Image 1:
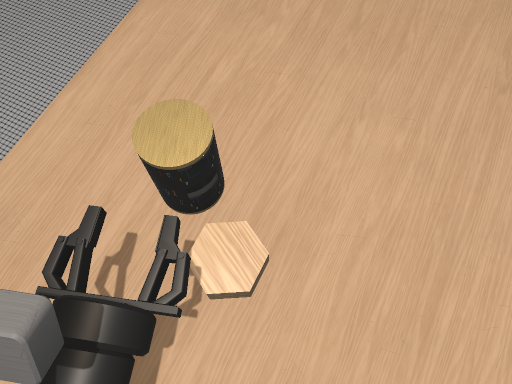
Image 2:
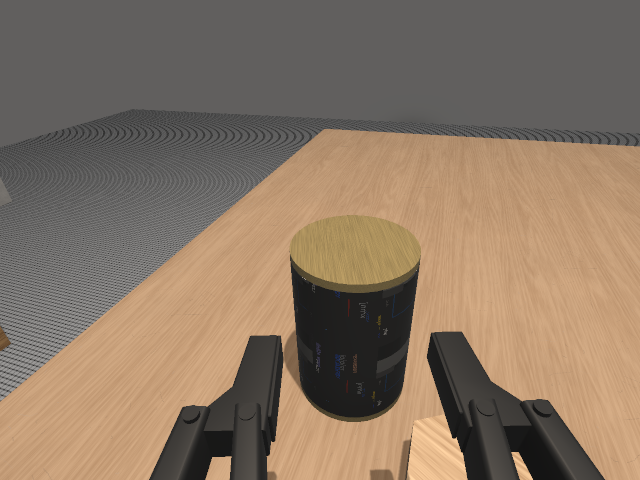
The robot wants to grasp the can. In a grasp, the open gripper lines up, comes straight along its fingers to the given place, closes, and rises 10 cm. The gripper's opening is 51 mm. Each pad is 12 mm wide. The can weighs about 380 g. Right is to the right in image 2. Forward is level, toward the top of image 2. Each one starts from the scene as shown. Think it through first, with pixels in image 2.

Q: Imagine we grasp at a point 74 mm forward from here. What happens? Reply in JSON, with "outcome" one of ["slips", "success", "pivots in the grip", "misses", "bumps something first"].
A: Open fingertips: [294, 239] and [392, 237]
Their height above the table: 123 mm
Way in: clear.
Between the pads: nothing. They close 6 mm to the side of it.
Answer: {"outcome": "misses"}

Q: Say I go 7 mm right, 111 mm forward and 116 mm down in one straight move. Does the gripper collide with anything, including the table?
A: Path of the gripper's tip: [355, 346] to [348, 343]
Height above the table: 123 mm to 7 mm
After 85 mm, a finger hits the can at [395, 350].
Answer: Yes
